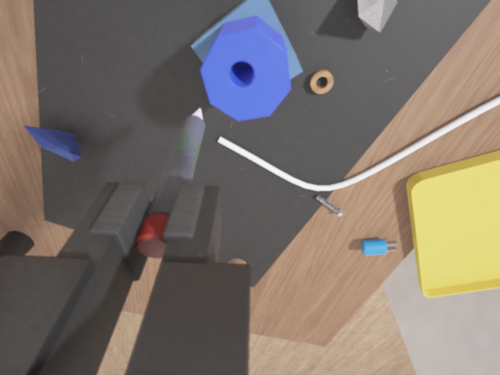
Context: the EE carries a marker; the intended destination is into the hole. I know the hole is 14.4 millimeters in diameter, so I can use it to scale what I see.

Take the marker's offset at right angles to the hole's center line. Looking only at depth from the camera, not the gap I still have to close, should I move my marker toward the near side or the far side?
Toward the near side.

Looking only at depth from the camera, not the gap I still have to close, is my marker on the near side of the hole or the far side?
It's on the far side.

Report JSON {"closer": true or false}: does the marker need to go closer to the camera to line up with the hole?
{"closer": true}

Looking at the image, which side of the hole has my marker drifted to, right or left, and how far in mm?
Left, 18 mm

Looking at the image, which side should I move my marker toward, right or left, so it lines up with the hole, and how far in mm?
Right, 18 mm

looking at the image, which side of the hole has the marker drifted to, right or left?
left

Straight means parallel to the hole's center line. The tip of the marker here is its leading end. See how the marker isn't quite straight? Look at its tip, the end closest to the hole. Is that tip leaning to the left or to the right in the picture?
Left
